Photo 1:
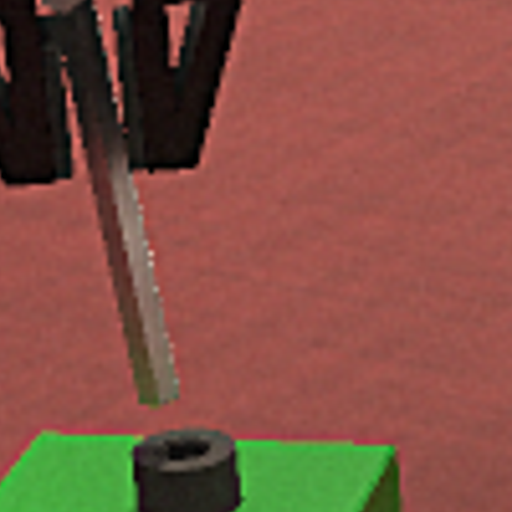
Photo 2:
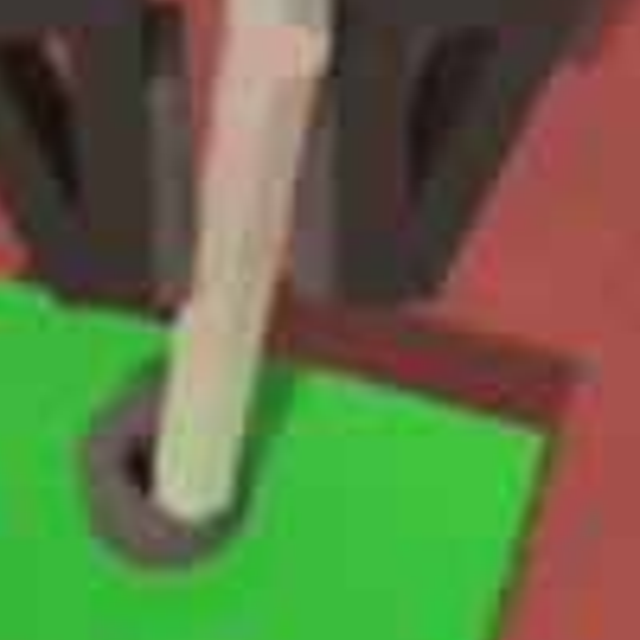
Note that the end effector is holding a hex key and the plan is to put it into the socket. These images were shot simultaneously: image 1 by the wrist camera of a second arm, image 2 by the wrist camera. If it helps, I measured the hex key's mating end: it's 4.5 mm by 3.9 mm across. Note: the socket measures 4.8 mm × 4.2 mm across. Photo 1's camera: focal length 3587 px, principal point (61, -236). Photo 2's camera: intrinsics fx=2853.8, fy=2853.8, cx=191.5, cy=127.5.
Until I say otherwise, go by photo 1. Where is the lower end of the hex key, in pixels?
(160, 397)
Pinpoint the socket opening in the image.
(183, 448)
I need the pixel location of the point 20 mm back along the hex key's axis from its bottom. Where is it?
(117, 202)
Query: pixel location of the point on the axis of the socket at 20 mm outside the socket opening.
(163, 246)
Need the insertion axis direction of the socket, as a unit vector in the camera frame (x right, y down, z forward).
[0.10, 0.97, 0.20]
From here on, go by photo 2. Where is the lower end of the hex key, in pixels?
(191, 486)
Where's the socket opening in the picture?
(162, 456)
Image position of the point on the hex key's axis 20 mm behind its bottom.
(222, 312)
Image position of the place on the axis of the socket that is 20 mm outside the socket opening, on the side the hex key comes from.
(146, 298)
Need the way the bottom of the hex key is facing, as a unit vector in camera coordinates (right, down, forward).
[-0.08, 0.53, 0.84]
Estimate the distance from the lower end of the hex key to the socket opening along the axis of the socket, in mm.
3.9
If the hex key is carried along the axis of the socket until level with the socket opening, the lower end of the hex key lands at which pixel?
(193, 512)
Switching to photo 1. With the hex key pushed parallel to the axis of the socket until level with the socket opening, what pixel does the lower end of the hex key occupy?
(163, 436)
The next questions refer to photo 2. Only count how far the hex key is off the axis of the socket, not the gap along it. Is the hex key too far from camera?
No
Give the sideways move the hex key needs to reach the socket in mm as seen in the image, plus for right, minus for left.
-1.5 mm
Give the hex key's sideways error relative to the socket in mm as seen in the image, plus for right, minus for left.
+1.5 mm
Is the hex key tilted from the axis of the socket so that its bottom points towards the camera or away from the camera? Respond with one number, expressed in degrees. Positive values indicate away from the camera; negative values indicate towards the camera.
-2
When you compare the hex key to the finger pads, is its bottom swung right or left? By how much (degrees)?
6 degrees left
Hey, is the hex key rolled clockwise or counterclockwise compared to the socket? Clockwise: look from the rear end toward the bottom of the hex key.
Counterclockwise
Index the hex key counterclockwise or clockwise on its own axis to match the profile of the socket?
Clockwise
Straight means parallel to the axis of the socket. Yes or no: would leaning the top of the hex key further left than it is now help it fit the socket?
yes
